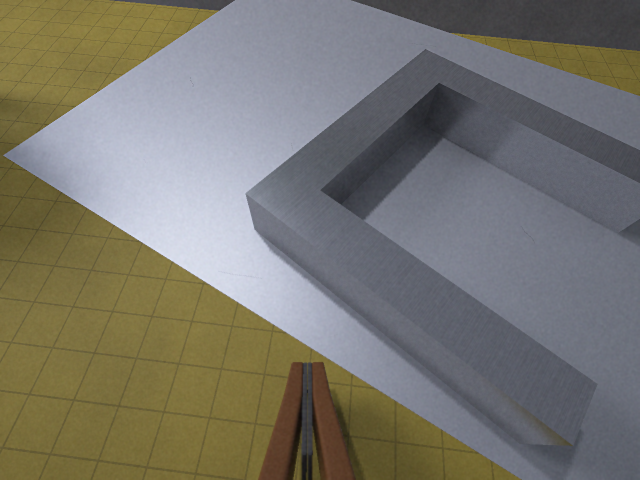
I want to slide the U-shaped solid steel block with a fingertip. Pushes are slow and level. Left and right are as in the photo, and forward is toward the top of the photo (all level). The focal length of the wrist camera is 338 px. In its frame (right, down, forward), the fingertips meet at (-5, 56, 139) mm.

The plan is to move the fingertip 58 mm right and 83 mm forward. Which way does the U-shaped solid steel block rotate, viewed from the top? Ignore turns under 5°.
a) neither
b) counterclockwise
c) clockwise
a
